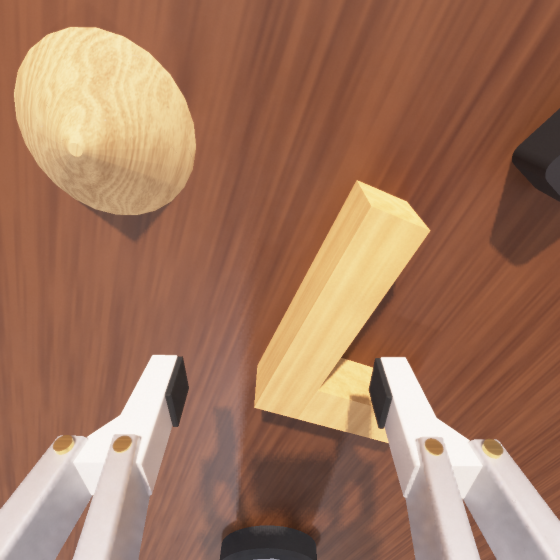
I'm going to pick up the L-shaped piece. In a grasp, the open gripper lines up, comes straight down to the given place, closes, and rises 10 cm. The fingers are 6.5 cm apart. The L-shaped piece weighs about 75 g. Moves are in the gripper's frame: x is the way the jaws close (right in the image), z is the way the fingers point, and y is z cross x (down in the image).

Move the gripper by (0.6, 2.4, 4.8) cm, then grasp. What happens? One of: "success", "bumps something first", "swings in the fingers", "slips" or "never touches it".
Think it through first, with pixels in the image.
Open fingertips: (226, 331) and (355, 333)
Their height above the table: 0.9 cm
Way in: clear.
The fingers overlap it by 1.9 cm from their tips.
Width at the pads: 2.9 cm
Once gripped, the pads press on it head-on.
Weight: about 75 g
Center of mass: (338, 348), 1.6 cm horizontally from the middle of where it's gripped
The pads can hold that.
Answer: success
